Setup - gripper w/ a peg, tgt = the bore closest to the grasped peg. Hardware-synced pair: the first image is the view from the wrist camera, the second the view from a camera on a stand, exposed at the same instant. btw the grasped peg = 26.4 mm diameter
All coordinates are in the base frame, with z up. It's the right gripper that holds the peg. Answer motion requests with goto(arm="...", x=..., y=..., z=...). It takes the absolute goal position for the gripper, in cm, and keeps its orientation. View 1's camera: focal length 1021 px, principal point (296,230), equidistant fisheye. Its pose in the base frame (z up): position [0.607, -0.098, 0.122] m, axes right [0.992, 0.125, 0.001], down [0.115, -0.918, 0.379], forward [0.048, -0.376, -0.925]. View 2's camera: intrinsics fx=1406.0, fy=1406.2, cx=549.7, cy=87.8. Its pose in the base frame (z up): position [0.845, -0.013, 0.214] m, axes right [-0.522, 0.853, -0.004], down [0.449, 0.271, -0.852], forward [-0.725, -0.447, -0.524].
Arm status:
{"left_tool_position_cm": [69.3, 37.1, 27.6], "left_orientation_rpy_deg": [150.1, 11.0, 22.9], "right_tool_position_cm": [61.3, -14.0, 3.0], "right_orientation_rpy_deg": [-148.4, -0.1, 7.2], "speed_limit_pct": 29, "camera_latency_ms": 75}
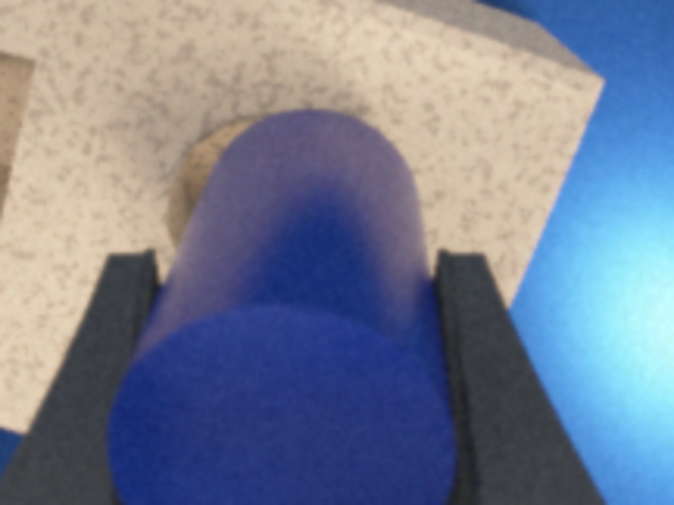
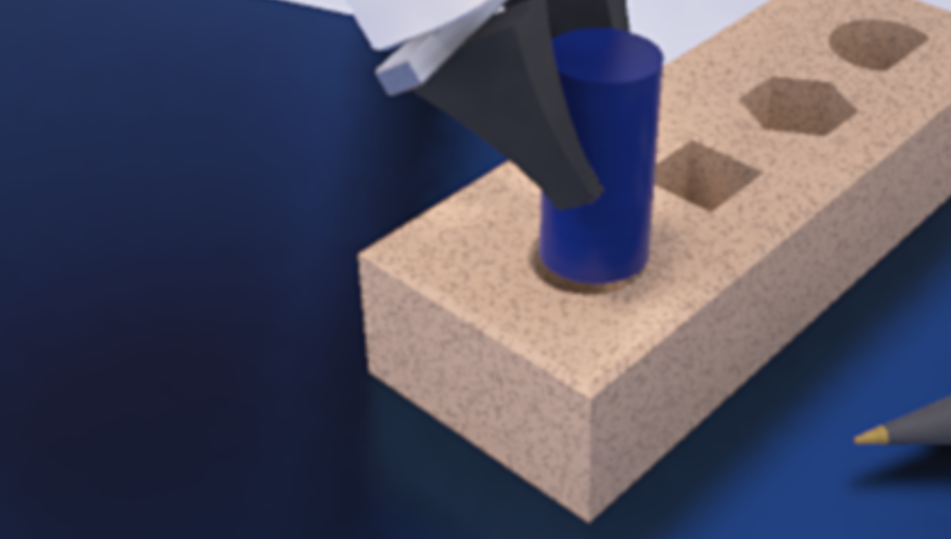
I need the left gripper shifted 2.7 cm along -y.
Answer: goto(arm="left", x=69.3, y=34.4, z=27.6)
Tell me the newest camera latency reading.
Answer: 75 ms
